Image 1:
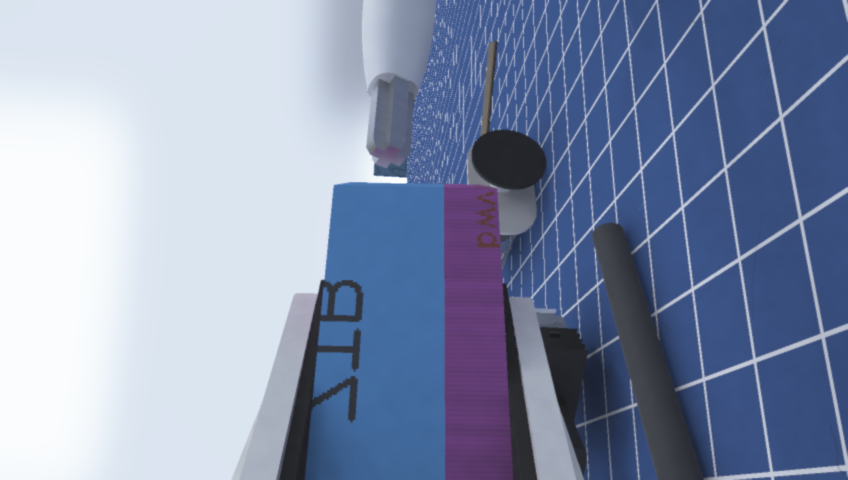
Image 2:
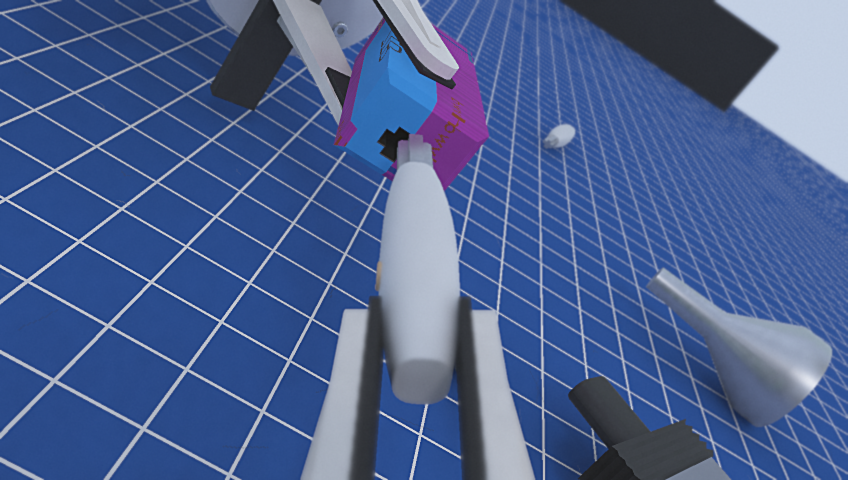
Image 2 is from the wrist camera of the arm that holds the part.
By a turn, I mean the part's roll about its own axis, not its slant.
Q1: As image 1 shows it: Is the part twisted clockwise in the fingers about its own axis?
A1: No
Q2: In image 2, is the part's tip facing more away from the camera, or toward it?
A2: Away
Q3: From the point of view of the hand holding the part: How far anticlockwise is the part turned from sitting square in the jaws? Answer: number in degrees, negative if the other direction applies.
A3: -7
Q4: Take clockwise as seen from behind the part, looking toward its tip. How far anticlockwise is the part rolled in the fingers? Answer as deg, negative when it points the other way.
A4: -7
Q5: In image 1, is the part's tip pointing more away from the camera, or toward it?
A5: Toward
